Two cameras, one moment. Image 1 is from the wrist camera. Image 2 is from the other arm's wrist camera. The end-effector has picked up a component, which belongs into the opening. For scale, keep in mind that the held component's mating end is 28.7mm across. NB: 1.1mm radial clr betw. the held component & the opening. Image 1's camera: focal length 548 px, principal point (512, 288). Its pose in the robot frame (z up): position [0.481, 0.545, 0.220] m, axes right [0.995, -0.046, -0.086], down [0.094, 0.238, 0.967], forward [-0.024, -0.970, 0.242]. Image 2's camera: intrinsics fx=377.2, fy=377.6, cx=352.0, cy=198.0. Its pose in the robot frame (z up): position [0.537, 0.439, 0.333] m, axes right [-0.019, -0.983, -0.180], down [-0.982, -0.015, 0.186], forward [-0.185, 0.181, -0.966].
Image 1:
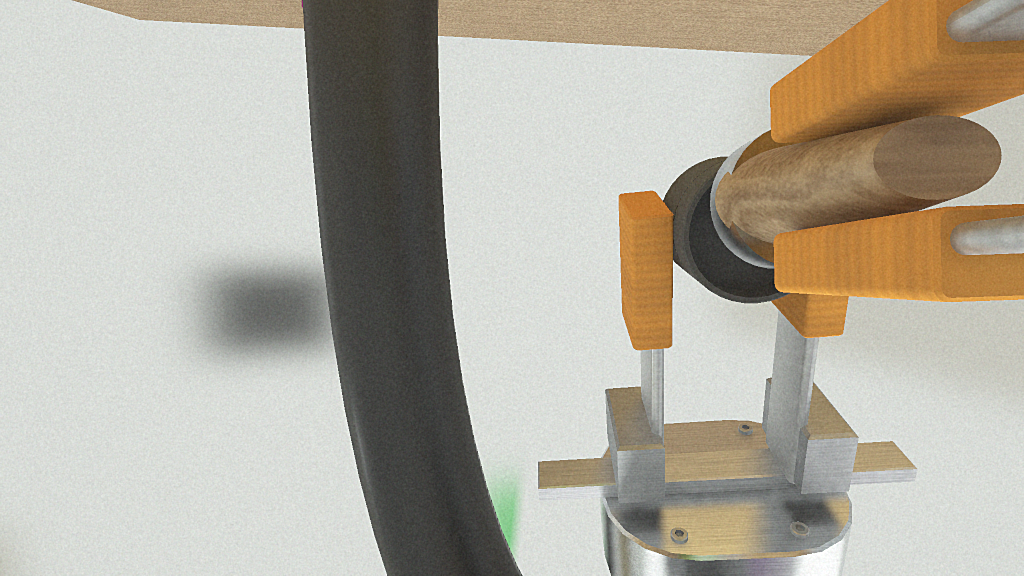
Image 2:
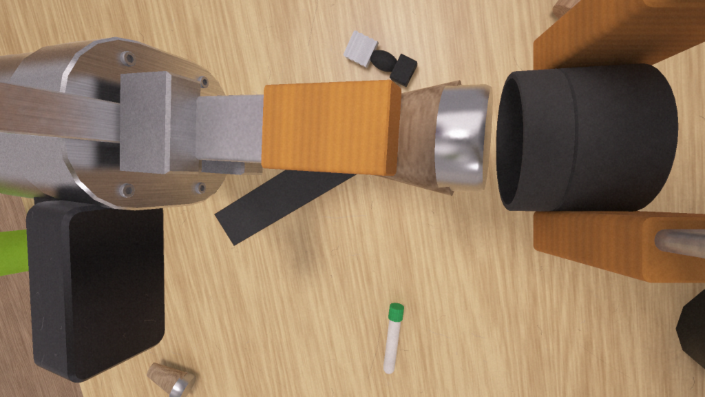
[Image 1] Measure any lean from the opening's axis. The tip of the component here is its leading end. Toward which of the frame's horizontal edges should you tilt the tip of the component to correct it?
Toward the top edge

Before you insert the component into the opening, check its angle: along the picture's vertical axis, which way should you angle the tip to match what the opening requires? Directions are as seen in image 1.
Up

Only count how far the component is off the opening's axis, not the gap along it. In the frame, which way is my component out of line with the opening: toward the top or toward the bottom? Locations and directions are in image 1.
top
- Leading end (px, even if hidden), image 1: (773, 203)
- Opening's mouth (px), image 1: (757, 232)
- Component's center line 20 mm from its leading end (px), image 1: (825, 188)
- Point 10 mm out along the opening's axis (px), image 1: (775, 238)
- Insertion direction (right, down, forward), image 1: [0.06, -0.23, 0.97]
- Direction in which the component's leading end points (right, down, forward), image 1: [0.00, -0.02, 1.00]
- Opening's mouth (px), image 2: (507, 142)
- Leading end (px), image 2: (487, 139)
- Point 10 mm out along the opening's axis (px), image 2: (466, 144)
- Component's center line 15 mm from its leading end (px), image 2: (432, 138)
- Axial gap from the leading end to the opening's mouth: 3.7 mm
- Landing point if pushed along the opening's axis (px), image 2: (502, 139)
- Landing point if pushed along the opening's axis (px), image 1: (766, 201)

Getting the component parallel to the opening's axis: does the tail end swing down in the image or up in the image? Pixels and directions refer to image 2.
Down

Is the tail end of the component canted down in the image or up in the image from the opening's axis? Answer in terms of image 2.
Up
